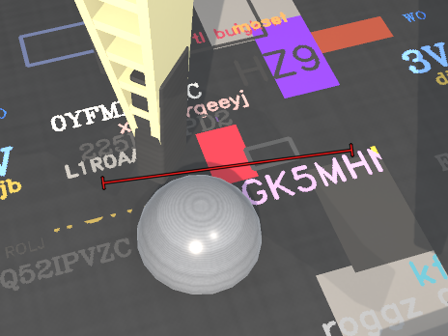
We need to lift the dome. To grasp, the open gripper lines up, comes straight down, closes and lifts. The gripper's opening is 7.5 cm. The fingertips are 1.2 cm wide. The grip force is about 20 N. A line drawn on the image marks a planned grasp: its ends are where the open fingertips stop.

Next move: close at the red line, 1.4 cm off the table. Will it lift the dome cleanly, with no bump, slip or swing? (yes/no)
no
